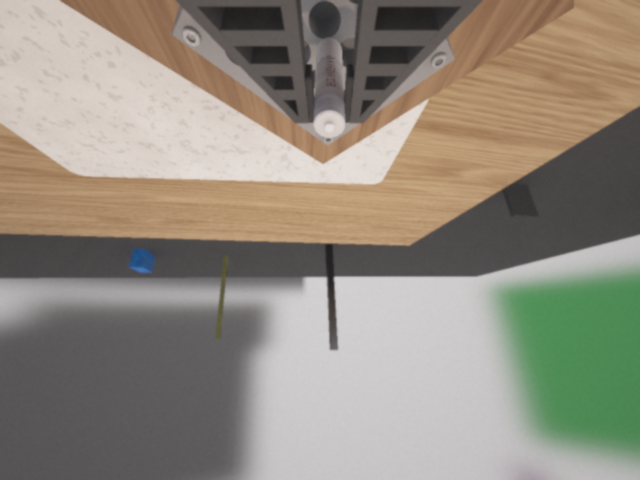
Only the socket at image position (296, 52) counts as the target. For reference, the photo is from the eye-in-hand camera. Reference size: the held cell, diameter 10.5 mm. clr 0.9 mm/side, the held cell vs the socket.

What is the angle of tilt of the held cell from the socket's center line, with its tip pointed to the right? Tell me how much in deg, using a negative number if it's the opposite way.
2.7
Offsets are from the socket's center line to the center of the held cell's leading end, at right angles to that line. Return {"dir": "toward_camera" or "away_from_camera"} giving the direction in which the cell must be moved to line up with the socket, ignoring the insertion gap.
{"dir": "away_from_camera"}
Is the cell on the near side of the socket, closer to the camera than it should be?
Yes
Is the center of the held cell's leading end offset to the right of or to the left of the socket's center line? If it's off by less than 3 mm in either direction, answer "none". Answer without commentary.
right
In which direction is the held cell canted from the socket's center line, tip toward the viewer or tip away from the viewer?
away
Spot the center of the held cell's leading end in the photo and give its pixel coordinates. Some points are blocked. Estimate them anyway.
[329, 51]
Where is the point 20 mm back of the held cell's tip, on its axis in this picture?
[329, 81]
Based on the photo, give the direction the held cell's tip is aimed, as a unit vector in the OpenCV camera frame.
[0.00, -0.89, 0.45]
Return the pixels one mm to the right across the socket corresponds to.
2.4
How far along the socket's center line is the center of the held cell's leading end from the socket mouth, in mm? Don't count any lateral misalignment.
2 mm
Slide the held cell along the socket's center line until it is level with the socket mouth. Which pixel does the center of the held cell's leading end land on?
[328, 49]
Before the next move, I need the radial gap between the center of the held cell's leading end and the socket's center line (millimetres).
14 mm
